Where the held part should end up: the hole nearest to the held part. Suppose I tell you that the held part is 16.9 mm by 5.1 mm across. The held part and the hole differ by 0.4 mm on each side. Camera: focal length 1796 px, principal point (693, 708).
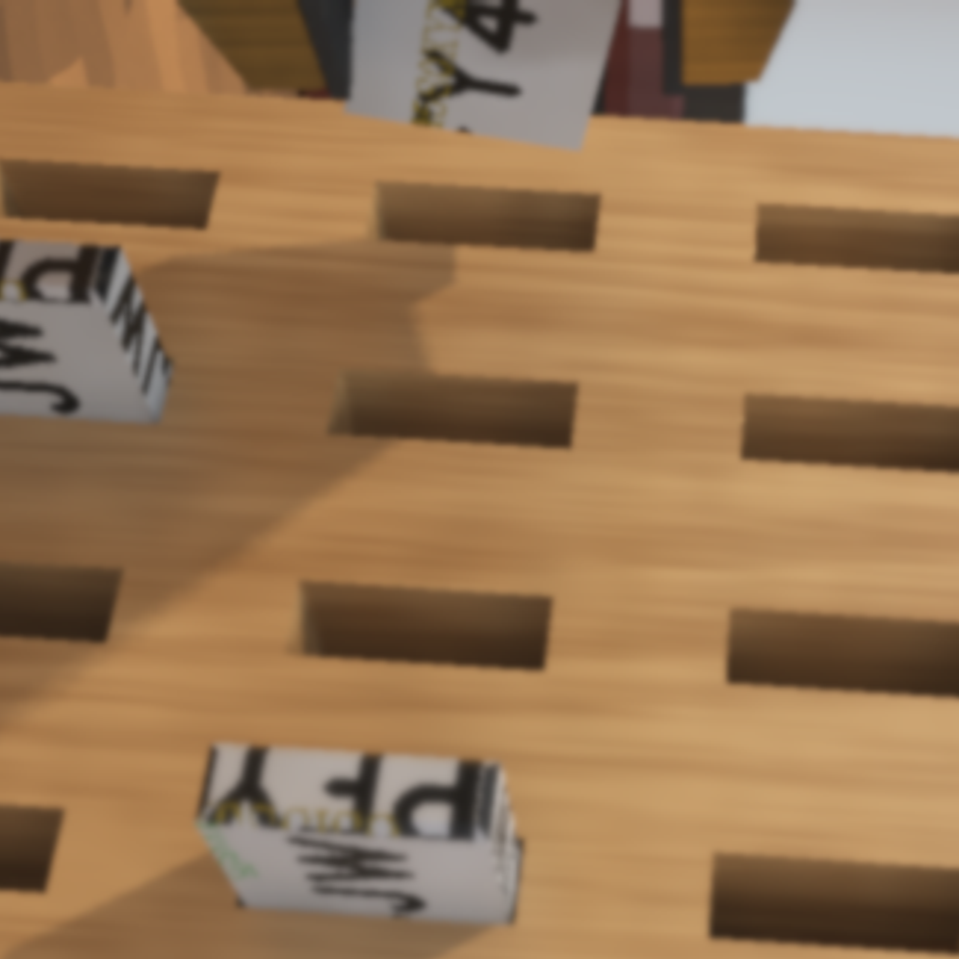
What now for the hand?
Swing the held part's back end 13° left and 3° away from the camera, pivoting on its leading end. Twist it 5° clockwise, as seen from its back end. Shift the held part 1 mm toward the camera. Then guide it straight in.
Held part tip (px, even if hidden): (463, 113)
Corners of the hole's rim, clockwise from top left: (375, 180), (601, 193), (594, 253), (363, 239)
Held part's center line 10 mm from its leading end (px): (483, 7)
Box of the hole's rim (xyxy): [363, 180, 601, 253]
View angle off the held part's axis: 44°
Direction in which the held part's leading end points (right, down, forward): [-0.24, 0.42, 0.87]
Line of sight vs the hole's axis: 42°
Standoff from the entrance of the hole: 10 mm
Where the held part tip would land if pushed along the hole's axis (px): (477, 208)
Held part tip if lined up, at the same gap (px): (470, 121)
